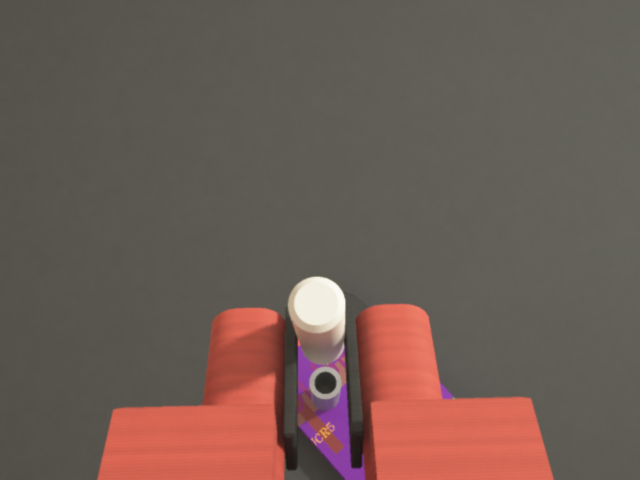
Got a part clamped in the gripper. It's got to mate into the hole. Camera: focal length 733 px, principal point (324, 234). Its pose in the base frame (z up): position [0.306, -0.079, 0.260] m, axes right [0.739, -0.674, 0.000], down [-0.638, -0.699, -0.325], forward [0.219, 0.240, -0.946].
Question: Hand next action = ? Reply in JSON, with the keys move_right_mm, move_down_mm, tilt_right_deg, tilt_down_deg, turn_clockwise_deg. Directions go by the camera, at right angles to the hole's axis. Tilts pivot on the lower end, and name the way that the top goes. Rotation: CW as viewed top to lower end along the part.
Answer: {"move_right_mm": 0.0, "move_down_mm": 0.1, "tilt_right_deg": 1, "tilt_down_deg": -1, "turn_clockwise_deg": 0}
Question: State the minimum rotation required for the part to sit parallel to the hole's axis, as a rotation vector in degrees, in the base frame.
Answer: [0, 2, 0]
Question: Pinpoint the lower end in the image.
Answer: (325, 363)
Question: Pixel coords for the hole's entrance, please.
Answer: (325, 382)
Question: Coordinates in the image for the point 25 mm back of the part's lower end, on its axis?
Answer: (323, 347)
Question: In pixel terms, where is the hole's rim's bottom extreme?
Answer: (325, 394)
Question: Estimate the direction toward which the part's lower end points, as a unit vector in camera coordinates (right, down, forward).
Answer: [0.02, 0.30, 0.95]
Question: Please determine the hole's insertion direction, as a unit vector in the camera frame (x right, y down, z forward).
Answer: [0.00, 0.32, 0.95]
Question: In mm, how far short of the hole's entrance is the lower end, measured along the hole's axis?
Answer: Can't tell exactly when looking along the axis: probably 17 to 39 mm. A look from the side would settle it.
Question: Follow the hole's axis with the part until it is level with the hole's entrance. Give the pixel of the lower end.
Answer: (325, 382)
